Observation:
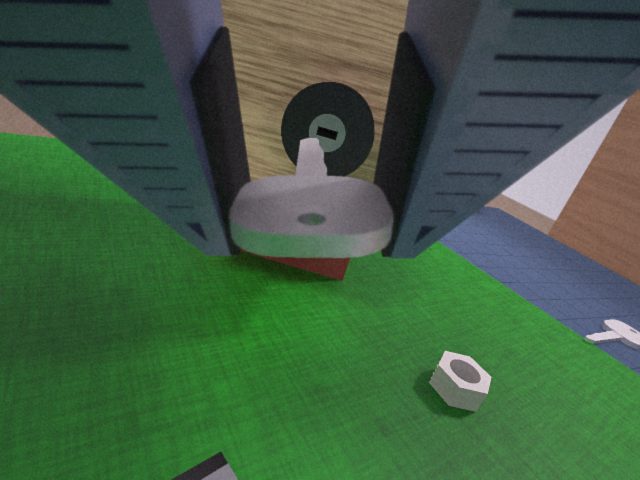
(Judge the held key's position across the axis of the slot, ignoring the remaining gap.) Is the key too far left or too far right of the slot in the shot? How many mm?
Left, 1 mm
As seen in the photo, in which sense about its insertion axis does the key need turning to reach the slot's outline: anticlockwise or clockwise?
clockwise
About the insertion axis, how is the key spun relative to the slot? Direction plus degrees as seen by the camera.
CCW 13°
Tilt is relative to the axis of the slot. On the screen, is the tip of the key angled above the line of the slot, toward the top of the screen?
Yes
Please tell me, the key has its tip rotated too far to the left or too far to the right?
Too far to the left.
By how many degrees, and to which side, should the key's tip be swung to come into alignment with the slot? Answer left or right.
8 degrees, right
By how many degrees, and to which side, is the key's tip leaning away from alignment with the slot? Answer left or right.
8 degrees, left
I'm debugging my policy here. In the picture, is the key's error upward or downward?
Upward
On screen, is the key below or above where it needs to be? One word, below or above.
above
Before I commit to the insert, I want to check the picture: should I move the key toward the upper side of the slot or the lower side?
Move it toward the lower side in the picture.
